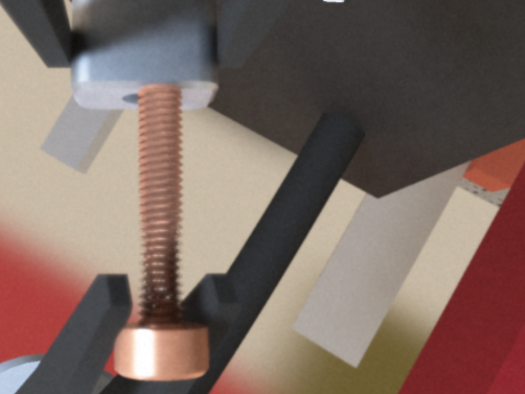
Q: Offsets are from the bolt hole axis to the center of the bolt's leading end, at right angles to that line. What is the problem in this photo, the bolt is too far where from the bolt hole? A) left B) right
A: B
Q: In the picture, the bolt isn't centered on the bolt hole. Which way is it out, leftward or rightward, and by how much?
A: Rightward, 3.6 mm
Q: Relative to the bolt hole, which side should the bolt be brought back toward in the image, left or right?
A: Left
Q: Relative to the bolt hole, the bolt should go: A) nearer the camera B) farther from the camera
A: B
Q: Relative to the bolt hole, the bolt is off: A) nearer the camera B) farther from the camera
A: A
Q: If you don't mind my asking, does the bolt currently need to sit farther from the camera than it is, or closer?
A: farther
